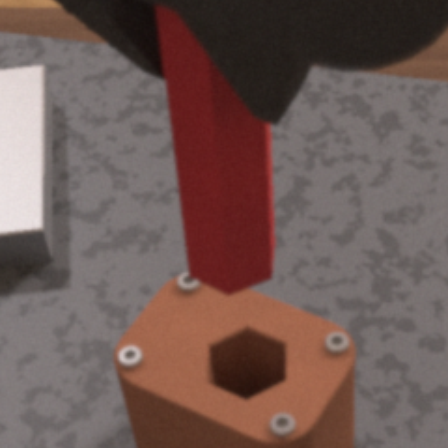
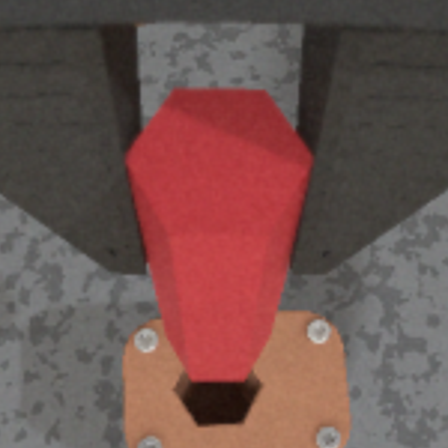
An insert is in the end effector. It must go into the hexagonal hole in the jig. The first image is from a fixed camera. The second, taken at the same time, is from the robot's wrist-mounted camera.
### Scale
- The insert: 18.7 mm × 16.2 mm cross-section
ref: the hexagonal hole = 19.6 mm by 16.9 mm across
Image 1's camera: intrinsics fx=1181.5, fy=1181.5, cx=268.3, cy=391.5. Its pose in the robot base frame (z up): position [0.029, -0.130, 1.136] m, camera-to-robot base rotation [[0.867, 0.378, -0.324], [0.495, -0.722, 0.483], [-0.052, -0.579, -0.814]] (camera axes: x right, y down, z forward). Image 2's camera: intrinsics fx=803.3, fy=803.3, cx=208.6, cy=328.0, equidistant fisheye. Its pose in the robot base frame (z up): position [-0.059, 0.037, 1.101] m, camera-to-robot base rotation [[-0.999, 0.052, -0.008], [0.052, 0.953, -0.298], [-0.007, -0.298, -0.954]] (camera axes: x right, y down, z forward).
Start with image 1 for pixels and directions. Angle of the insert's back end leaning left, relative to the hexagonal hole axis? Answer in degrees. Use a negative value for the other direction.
-1

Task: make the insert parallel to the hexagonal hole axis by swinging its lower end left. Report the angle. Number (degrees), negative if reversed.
-1

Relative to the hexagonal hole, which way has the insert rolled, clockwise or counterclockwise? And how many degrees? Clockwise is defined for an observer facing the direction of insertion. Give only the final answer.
4 degrees clockwise

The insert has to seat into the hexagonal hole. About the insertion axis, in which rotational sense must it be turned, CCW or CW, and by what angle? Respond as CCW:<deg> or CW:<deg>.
CCW:4

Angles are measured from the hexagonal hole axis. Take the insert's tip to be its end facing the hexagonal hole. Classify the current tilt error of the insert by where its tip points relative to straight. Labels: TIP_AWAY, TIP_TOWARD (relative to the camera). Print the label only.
TIP_TOWARD

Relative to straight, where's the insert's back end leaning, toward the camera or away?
It's leaning away from the camera.

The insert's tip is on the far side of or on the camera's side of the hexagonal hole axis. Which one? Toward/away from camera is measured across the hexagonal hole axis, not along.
camera's side
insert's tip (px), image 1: (232, 260)
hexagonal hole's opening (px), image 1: (246, 362)
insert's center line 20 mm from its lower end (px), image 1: (226, 184)
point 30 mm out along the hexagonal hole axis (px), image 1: (236, 272)
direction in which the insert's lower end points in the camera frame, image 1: [0.03, 0.60, 0.80]
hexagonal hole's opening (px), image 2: (217, 385)
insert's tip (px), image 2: (218, 336)
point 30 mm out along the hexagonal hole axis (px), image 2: (218, 348)
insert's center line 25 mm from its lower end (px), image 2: (218, 293)
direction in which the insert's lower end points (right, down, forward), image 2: [0.01, 0.26, 0.96]
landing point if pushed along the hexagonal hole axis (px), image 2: (217, 381)
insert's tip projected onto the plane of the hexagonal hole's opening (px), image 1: (244, 365)
